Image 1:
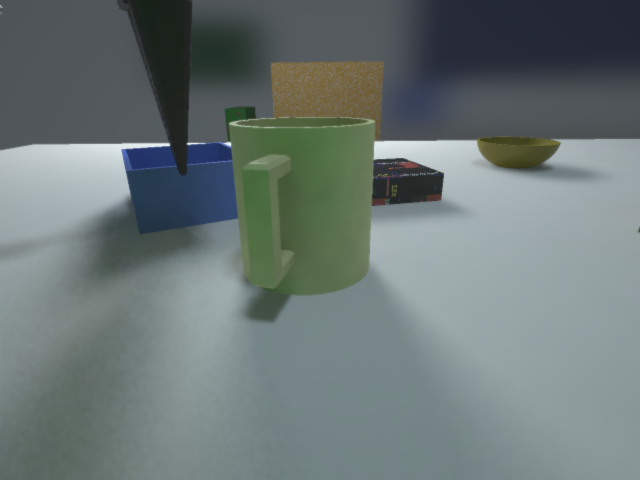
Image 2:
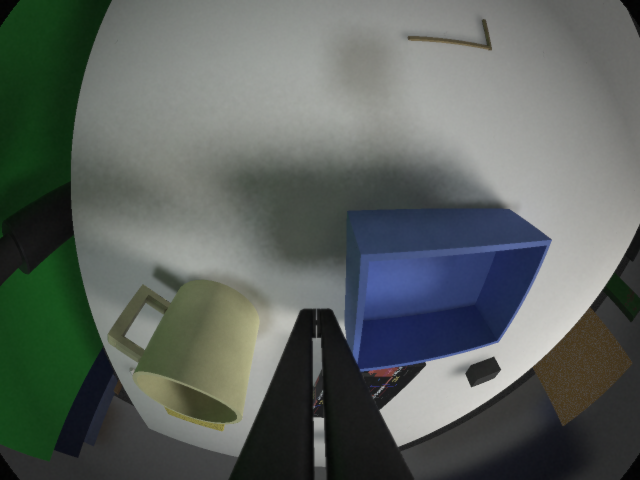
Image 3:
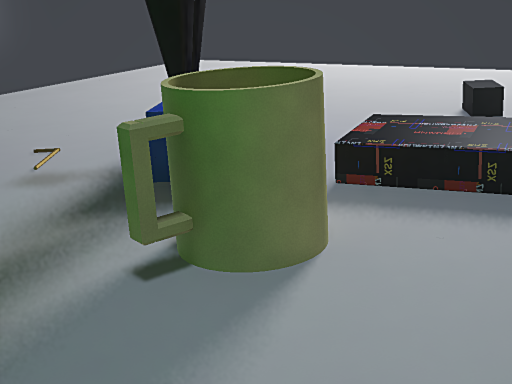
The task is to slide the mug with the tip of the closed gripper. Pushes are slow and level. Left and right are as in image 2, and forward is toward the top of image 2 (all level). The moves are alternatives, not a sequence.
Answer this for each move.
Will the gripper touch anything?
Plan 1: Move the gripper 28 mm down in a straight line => No.
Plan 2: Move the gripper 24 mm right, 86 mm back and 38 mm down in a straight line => Yes.
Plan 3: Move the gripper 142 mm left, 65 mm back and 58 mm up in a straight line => Yes.
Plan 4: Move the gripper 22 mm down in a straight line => No.
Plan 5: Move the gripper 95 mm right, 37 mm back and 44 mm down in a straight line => Yes.
